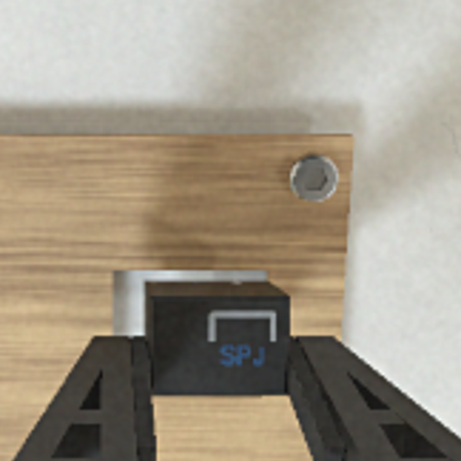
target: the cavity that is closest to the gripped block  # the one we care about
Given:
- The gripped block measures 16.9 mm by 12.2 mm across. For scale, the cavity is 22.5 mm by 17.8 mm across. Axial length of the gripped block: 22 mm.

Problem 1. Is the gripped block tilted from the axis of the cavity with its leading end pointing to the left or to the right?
Left
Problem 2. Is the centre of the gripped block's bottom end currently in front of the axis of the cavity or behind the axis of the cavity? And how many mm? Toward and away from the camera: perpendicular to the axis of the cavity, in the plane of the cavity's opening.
In front, 3 mm
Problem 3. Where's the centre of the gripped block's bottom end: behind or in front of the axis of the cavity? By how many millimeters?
In front, 3 mm
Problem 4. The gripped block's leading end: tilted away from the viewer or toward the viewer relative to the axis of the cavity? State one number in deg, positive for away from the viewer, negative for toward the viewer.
+11
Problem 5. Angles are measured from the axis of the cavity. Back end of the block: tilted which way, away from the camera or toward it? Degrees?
Toward the camera, 11°
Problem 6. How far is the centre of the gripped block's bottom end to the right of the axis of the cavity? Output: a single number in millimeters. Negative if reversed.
+2
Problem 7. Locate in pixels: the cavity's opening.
(188, 329)
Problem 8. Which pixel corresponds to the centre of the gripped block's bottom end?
(204, 323)
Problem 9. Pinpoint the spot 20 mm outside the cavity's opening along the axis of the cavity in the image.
(199, 381)
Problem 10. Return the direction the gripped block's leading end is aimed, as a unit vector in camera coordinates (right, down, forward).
[0.00, -0.12, 0.99]
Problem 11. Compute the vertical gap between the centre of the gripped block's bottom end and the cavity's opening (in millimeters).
7 mm
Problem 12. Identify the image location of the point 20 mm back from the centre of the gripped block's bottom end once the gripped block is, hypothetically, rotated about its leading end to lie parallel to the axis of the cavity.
(217, 377)
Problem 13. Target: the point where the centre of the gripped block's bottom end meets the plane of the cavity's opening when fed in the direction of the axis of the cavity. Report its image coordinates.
(200, 306)
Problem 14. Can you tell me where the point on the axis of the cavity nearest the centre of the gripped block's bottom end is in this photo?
(192, 347)
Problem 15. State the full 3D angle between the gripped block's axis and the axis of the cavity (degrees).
12°
